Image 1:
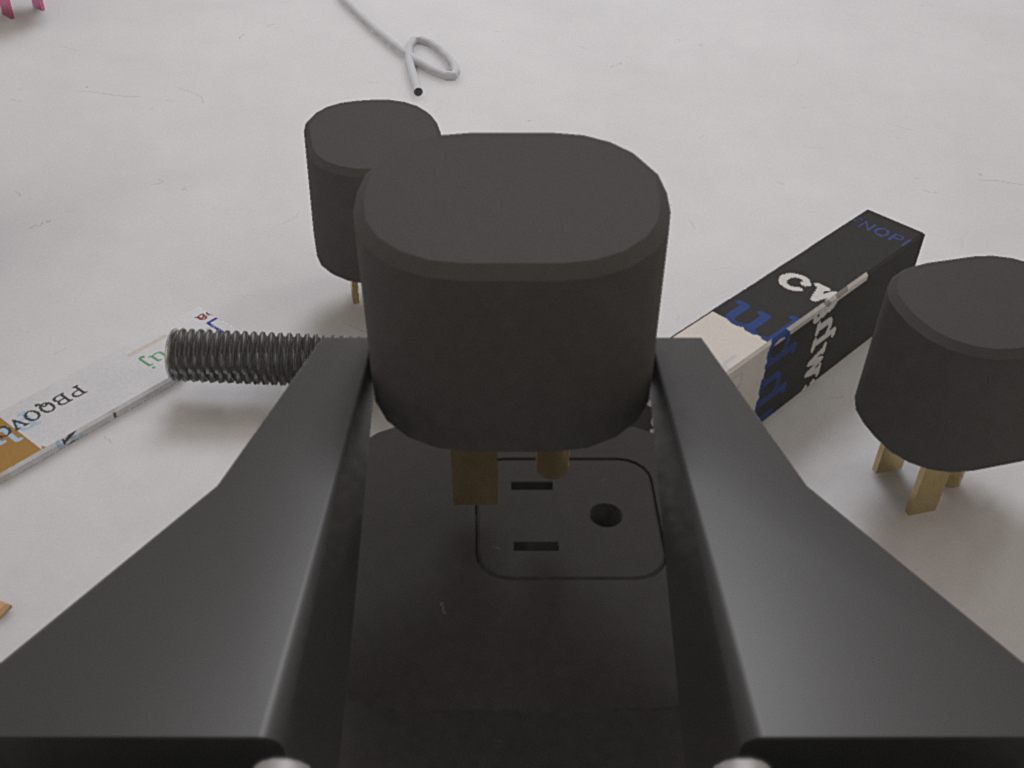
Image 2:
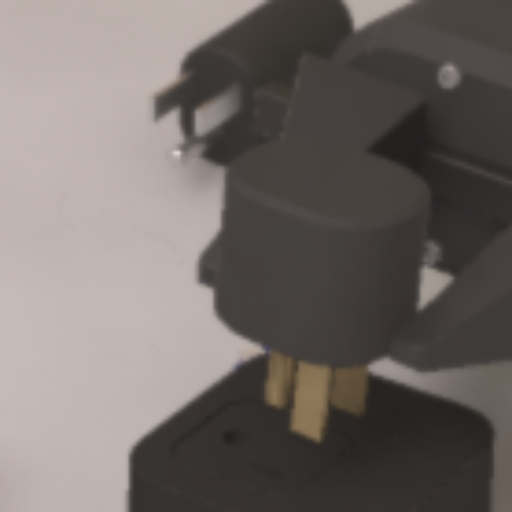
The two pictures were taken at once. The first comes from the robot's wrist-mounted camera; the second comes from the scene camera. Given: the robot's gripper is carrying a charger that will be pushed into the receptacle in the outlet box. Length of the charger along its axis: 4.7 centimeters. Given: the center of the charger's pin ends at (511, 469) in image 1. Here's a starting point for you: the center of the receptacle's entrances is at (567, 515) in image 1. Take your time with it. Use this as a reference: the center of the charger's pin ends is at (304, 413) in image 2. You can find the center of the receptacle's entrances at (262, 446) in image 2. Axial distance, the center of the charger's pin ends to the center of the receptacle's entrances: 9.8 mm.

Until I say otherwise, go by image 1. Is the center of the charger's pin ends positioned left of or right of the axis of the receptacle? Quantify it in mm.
Left, 8.8 mm
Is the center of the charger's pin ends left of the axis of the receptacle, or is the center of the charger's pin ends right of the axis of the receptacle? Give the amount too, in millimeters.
Left, 8.8 mm
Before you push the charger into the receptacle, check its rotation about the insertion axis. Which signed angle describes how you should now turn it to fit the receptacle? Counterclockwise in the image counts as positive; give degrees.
+2°
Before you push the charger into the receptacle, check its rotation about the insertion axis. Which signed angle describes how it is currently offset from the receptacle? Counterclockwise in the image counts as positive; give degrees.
-2°
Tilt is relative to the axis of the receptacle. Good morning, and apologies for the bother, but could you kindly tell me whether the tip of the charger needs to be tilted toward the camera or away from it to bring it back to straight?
Toward
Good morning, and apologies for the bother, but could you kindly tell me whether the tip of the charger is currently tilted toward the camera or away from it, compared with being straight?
Away
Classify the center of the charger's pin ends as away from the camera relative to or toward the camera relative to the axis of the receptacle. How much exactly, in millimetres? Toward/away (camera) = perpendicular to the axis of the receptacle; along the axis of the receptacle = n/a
Toward, 1.3 mm
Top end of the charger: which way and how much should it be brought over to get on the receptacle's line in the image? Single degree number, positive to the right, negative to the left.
2°
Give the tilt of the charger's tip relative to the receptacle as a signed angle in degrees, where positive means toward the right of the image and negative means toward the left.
+2°
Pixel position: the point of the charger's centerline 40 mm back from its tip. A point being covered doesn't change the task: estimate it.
(511, 244)
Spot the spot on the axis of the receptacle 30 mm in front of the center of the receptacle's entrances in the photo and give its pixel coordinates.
(581, 359)
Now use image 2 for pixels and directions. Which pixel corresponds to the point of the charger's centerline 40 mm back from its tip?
(325, 214)
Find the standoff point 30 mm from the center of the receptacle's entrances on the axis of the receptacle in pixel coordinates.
(266, 302)
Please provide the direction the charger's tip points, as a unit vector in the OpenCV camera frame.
[-0.11, 0.96, 0.25]
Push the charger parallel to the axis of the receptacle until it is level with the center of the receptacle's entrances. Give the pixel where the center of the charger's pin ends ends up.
(303, 460)
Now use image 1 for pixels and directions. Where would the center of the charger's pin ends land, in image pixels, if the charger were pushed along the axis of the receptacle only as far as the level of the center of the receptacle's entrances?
(509, 516)
